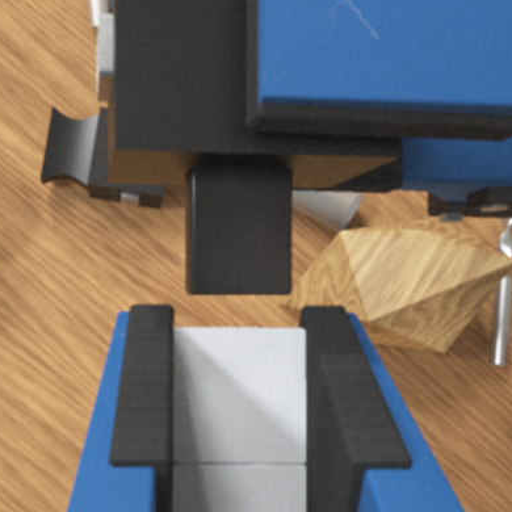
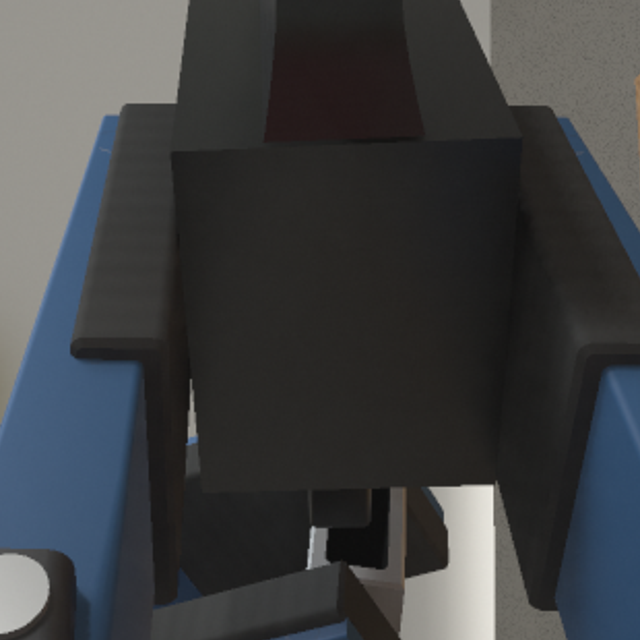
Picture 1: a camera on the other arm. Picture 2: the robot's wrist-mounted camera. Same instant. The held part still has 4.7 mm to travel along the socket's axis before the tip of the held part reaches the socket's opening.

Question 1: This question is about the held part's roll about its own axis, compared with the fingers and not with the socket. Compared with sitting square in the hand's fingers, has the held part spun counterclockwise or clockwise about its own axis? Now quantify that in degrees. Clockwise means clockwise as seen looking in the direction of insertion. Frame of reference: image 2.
0.0°

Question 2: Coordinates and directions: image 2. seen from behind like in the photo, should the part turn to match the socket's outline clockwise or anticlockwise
clockwise

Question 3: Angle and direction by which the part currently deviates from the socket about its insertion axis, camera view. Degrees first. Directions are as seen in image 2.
8.0° counterclockwise

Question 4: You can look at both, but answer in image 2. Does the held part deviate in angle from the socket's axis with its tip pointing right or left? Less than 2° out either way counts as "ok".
Right
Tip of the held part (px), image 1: (237, 295)
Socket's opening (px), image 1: (236, 327)
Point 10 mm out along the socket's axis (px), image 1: (236, 261)
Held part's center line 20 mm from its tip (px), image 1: (238, 158)
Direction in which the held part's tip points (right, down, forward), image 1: [0.00, 1.00, 0.01]
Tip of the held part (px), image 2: (335, 476)
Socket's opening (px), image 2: (359, 510)
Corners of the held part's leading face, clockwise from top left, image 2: (305, 432), (357, 430), (368, 526), (311, 528)
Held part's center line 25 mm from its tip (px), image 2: (332, 297)
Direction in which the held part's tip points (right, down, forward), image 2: [0.06, 0.89, 0.46]
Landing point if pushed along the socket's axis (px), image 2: (333, 506)
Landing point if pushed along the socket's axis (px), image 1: (237, 327)
